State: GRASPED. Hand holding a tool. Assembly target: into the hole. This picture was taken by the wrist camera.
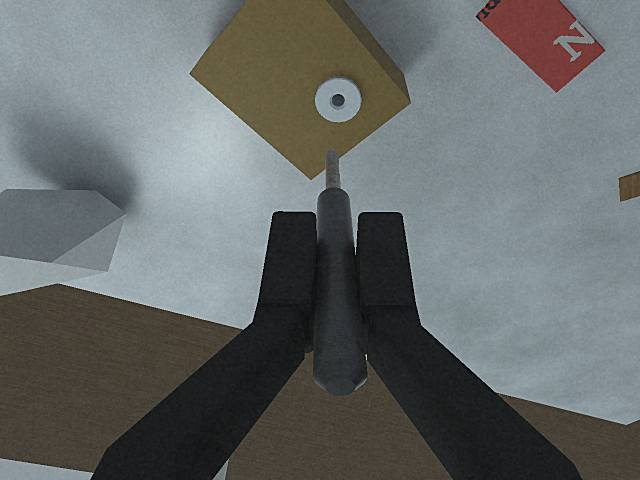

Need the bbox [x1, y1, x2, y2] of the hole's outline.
[331, 95, 344, 107]
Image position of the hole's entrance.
(338, 101)
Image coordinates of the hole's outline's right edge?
(344, 101)
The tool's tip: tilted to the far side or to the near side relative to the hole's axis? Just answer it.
Far side
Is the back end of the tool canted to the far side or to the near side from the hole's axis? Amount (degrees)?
7° to the near side
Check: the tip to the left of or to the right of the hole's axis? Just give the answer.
Left
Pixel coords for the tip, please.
(331, 149)
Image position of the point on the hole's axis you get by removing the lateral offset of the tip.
(336, 146)
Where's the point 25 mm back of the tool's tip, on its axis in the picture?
(333, 187)
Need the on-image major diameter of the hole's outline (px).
13
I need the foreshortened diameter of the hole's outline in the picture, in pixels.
13
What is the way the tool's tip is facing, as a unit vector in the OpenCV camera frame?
[0.01, -0.60, 0.80]
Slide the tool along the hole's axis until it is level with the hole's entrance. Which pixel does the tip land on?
(334, 103)
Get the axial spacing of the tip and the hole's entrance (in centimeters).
3.28
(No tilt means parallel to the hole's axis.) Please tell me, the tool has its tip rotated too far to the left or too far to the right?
Too far to the left.
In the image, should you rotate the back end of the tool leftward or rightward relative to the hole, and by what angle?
Leftward, 2°
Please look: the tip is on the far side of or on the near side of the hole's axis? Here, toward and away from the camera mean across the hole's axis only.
Far side
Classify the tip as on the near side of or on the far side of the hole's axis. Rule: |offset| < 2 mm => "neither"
neither
